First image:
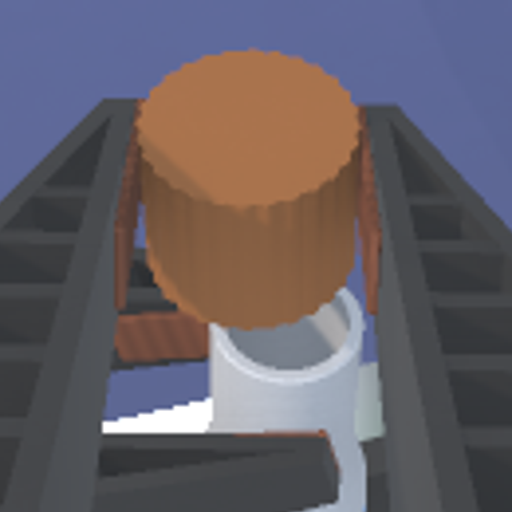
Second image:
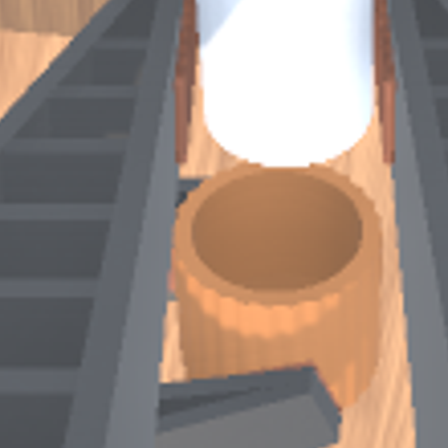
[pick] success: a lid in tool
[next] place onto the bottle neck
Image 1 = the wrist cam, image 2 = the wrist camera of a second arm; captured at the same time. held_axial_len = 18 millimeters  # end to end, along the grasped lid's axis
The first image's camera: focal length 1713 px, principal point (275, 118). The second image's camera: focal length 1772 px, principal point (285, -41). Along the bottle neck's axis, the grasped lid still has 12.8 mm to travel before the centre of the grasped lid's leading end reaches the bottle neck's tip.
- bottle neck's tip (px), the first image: (287, 320)
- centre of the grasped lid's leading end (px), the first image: (251, 248)
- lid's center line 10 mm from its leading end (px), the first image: (249, 182)
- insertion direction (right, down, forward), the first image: [-0.03, 0.72, 0.70]
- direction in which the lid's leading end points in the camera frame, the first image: [0.01, 0.71, 0.70]
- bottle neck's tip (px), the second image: (288, 109)
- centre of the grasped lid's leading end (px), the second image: (277, 229)
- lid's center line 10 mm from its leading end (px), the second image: (279, 298)
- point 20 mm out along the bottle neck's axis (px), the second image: (293, 249)
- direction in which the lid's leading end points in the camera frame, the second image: [-0.02, -0.81, -0.58]
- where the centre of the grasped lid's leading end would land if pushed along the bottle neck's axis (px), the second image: (273, 137)
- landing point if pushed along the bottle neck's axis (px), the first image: (249, 327)

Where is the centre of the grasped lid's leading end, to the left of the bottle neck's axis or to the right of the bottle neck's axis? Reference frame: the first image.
left

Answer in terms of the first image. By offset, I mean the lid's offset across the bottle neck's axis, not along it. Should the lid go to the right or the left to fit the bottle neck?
It should go to the right.

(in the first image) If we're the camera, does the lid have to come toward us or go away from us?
away from us

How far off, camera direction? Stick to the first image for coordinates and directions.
1.2 mm too close to the camera.

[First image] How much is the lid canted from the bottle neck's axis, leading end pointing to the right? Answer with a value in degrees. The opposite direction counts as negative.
2

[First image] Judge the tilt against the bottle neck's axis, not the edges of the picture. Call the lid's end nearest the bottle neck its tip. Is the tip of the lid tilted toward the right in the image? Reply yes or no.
yes
